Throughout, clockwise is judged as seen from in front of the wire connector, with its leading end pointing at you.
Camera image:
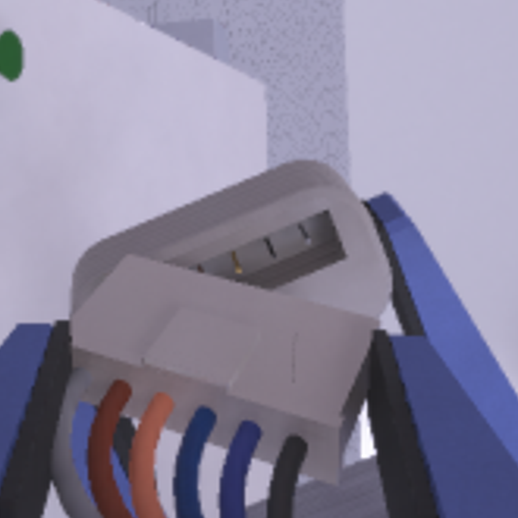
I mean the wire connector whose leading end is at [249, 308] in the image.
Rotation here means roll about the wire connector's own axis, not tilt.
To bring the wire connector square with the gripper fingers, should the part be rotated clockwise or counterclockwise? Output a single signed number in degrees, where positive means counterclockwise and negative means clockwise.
2
